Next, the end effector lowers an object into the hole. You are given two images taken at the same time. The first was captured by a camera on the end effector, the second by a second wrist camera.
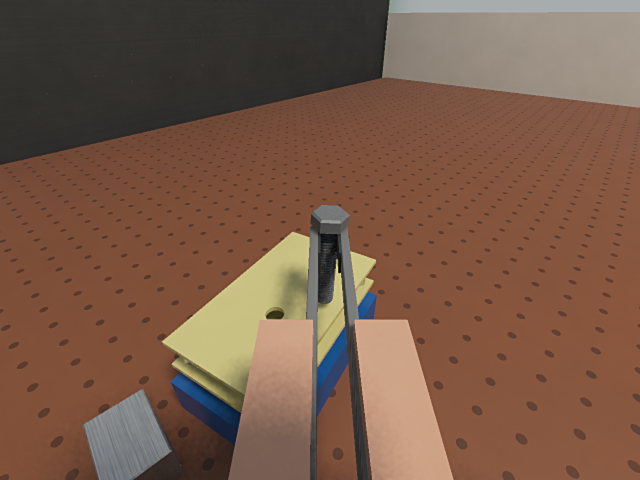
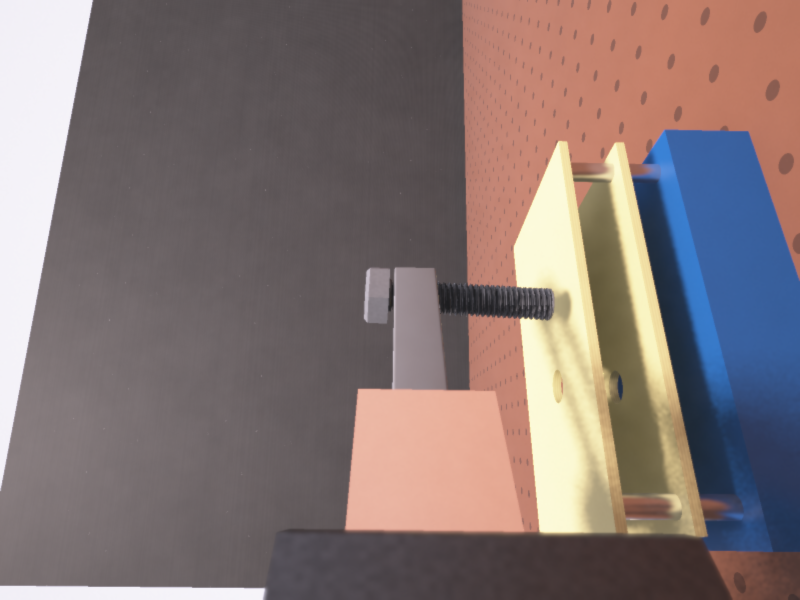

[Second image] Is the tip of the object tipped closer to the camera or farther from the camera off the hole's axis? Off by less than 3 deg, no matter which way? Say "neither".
neither

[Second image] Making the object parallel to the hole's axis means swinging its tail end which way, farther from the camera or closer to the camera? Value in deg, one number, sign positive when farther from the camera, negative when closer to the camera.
2

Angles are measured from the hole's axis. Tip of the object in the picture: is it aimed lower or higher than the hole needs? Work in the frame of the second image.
lower

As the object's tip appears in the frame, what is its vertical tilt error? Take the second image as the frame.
Tip tilted down

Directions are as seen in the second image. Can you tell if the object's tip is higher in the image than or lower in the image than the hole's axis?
Higher

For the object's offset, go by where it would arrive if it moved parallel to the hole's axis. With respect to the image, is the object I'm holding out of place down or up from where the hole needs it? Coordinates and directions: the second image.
up

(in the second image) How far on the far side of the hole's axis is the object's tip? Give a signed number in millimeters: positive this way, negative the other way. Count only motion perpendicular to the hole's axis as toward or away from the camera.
-10.0
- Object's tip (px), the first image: (324, 298)
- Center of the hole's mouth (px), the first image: (274, 314)
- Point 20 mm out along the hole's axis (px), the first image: (270, 280)
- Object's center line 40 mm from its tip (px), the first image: (329, 221)
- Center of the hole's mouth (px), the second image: (557, 386)
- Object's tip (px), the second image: (550, 304)
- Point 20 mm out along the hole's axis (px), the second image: (479, 385)
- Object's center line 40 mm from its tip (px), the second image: (382, 294)
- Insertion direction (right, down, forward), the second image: [1.00, 0.02, 0.01]
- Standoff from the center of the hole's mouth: 4.8 mm
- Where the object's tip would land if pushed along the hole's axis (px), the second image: (570, 304)
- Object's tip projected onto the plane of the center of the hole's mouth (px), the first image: (324, 305)

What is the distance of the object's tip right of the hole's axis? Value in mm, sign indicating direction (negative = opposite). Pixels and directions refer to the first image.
22.2

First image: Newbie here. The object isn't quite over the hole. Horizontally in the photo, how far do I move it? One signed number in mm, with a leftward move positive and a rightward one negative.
+22.2 mm
